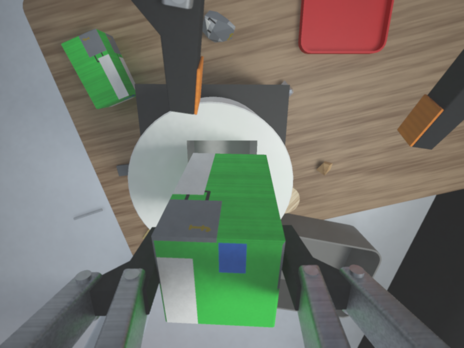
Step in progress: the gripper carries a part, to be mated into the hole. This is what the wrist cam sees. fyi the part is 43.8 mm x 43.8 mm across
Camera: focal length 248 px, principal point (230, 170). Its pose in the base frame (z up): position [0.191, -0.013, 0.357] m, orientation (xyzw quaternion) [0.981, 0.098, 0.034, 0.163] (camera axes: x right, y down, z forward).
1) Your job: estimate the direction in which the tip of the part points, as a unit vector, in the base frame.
[0.06, 0.13, -0.99]
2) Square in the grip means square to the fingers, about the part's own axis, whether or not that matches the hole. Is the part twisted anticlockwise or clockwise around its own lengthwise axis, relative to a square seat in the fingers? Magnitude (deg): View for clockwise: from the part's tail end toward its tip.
0°
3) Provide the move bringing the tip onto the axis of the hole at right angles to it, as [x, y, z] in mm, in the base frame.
[-4.8, 1.5, 0.0]
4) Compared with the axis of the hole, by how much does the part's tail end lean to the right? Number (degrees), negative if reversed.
-5
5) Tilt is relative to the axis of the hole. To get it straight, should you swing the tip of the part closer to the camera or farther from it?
farther
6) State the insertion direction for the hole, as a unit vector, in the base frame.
[0.00, 0.00, -1.00]
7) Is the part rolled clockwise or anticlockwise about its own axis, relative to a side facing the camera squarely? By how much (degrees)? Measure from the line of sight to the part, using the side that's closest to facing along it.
5° anticlockwise
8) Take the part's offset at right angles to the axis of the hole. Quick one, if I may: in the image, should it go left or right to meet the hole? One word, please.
left
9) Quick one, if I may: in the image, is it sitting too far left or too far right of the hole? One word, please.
right
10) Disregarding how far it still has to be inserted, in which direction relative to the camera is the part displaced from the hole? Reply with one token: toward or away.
away
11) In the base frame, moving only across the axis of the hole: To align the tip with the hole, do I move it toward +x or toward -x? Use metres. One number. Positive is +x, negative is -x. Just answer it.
-0.0048
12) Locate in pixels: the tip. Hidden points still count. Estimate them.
(229, 185)
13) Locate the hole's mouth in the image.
(222, 173)
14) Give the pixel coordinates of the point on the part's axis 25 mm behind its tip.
(227, 207)
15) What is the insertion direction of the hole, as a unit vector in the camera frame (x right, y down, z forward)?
[-0.04, -0.33, 0.94]
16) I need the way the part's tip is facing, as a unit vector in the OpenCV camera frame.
[0.05, -0.43, 0.90]
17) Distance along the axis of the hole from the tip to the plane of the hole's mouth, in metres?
0.0150 m
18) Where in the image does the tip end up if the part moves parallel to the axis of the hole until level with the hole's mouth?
(228, 176)
